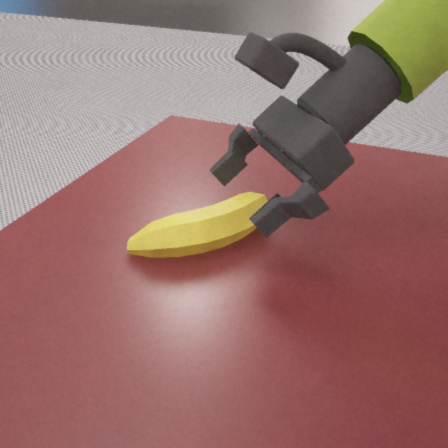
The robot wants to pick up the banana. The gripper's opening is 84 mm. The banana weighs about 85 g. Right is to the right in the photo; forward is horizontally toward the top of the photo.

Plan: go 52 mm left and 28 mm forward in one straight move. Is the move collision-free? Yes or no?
No
